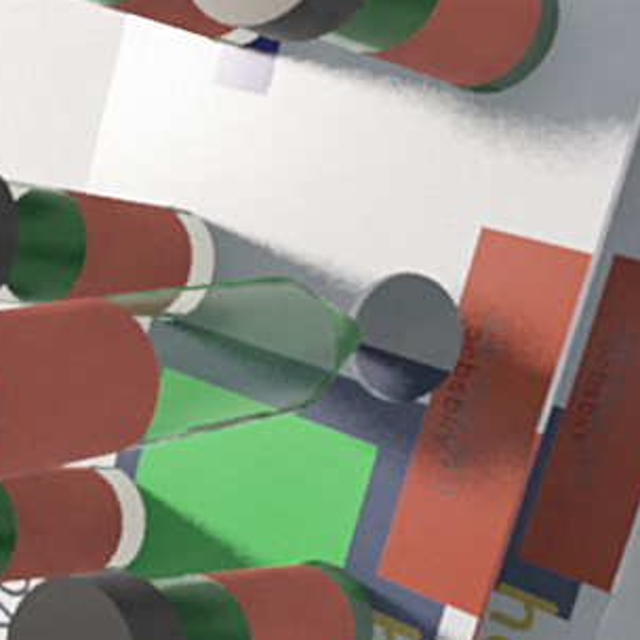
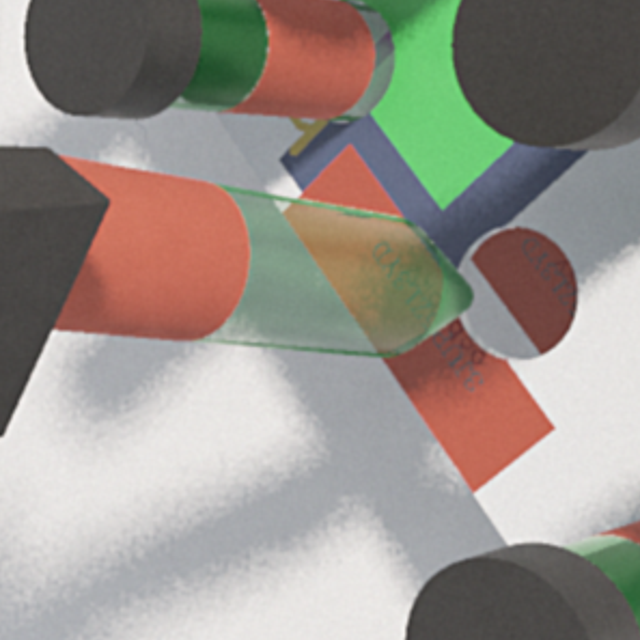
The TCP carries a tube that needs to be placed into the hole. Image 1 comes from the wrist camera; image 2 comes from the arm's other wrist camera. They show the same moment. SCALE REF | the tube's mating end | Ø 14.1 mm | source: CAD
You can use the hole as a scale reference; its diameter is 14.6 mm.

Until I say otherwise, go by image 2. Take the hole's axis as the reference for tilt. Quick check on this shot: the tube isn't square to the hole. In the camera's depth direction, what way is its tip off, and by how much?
Toward the camera, 5°

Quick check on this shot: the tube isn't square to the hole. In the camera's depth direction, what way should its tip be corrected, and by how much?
Away from the camera, 5°
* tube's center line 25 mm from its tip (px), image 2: [300, 275]
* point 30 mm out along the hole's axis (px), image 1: [249, 323]
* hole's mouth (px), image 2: [515, 293]
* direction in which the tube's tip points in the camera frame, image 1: [0.72, -0.14, 0.68]
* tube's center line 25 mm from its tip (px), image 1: [201, 358]
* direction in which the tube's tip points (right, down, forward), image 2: [0.75, 0.12, 0.65]
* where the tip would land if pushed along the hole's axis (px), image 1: [401, 338]
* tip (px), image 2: [459, 296]
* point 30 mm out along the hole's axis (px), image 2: [360, 305]
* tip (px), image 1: [347, 333]
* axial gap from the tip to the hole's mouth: 11.5 mm
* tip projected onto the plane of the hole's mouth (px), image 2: [514, 292]
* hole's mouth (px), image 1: [401, 336]

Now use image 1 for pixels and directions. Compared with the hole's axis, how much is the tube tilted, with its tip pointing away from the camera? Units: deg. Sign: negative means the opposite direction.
-2
